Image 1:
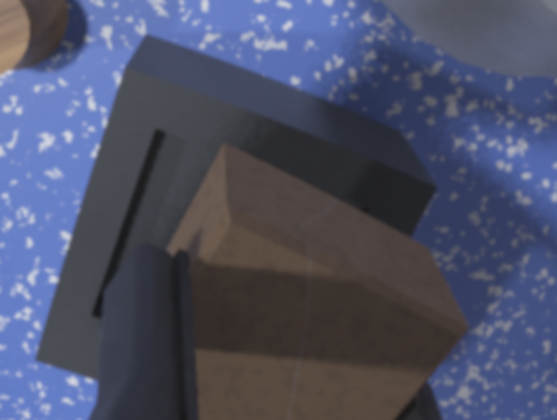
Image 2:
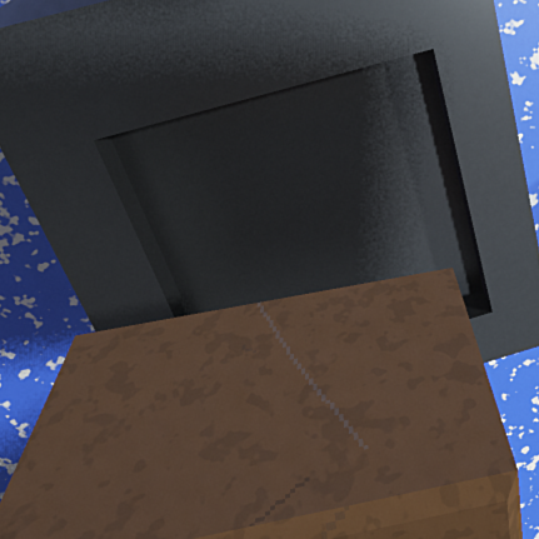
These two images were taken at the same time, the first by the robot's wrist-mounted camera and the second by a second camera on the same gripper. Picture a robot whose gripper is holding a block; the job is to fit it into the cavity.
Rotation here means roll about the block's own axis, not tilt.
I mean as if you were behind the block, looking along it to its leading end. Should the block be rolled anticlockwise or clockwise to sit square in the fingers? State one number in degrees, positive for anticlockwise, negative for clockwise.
-6
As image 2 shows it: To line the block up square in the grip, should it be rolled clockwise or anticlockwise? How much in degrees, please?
6° clockwise
